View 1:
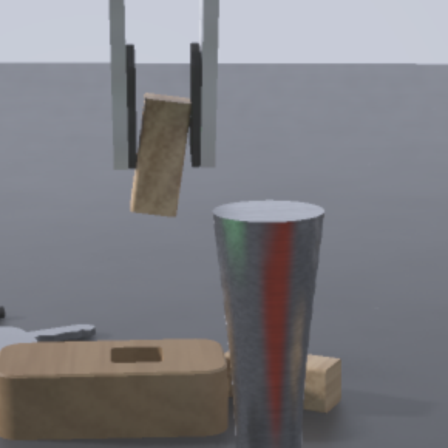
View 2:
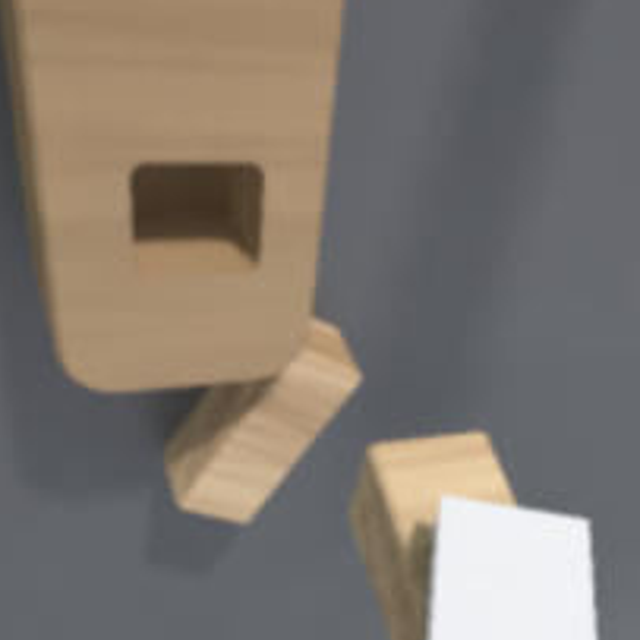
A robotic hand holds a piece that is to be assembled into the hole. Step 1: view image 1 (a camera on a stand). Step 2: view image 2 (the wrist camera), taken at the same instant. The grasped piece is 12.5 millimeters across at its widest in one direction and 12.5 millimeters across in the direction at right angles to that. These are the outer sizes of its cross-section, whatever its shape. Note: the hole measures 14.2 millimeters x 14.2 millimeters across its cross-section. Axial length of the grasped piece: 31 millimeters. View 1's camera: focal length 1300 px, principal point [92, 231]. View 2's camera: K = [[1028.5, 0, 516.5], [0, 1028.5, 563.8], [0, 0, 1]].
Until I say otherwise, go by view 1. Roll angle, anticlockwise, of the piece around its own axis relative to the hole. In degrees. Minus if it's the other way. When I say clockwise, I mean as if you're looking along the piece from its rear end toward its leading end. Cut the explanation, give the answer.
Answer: -0.2

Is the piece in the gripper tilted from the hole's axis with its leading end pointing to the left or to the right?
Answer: Left

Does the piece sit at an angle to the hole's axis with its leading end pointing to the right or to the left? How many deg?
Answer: Left, 8.7 deg

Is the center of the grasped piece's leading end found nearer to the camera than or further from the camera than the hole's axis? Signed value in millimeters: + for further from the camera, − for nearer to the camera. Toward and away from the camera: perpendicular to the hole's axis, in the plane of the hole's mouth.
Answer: 12.7

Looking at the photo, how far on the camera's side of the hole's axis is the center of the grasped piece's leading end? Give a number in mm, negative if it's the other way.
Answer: -12.7
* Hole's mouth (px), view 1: [136, 354]
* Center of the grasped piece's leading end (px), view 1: [153, 210]
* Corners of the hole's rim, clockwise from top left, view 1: [110, 347], [162, 346], [164, 362], [110, 363]
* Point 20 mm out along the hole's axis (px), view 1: [135, 283]
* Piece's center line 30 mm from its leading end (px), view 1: [167, 102]
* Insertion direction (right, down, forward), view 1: [0.03, 0.98, 0.21]
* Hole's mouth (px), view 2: [198, 221]
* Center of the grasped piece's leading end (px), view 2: [416, 477]
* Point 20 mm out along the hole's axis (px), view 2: [246, 334]
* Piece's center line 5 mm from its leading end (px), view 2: [431, 517]
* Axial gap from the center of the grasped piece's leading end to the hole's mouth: 37.5 mm
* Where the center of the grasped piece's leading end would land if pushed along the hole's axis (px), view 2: [305, 259]
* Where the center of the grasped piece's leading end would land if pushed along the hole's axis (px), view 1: [155, 340]

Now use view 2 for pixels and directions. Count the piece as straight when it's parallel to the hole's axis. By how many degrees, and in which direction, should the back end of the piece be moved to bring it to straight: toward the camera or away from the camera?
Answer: 7.5°, toward the camera

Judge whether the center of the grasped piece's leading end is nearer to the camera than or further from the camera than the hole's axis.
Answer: Further

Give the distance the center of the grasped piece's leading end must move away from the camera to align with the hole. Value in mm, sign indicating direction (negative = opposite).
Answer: -10.2
